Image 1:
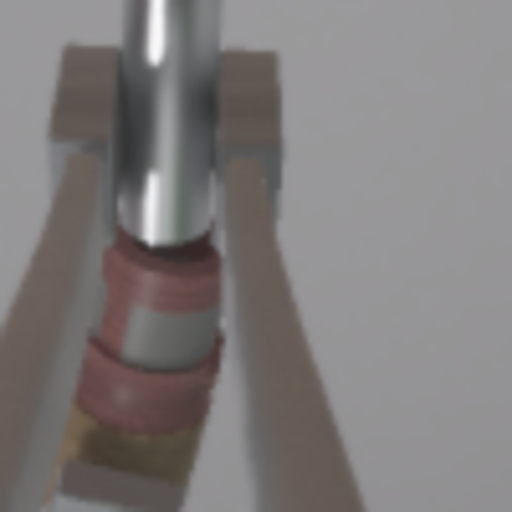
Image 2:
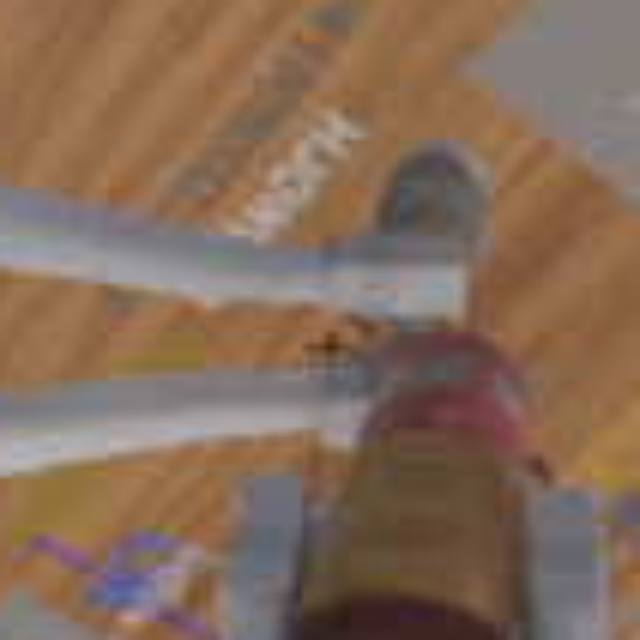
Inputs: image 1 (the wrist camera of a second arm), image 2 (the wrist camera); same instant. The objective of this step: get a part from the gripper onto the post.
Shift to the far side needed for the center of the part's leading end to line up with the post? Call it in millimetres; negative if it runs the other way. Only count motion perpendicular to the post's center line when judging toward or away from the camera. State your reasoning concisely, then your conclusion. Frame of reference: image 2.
Image 2: leading end at (454, 391), post at (411, 375)
Image 1: leading end at (173, 237), post at (165, 216)
Let g be the gap along the axis, d the offset away from image 2's camera, and s the offset to the right in image 2
s ≈ 5.1 mm
In image 2 it looks 1.3 mm out along the axis: 0.35 g + 0.93 d - 0.04 s = 1.3
In image 1 it looks 2.6 mm out along the axis: 0.81 g - 0.59 s = 2.6
Solving: g = 6.9 mm, d = -1.0 mm
=> 1.0
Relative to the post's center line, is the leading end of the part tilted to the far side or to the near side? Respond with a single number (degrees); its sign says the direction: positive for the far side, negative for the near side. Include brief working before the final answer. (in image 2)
If it were straight, the part would be seen about 21° from end-on
It's seen about 30° from end-on
Its rear end leans 30 - 21 = 9° to the far side, so its leading end points to the near side
=> -9
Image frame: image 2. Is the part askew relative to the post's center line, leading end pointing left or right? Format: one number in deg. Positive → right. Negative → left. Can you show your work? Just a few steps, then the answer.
Leading end at (454, 391)
30 mm back along its center line: (423, 546)
If it were straight, that would be at (449, 507)
The difference has a component of 22.1 px left
At about 10.59 px/mm, that's 22.1 / 10.59 = 2.1 mm
Its rear end leans asin(2.1 / 30) = 4° that way, so its leading end points right
=> 4
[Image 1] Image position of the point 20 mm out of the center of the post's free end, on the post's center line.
(161, 344)
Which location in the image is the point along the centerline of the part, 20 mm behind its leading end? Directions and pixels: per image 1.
(145, 362)
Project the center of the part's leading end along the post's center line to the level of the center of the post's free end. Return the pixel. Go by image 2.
(455, 370)
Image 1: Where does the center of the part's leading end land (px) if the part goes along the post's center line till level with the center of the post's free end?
(175, 191)
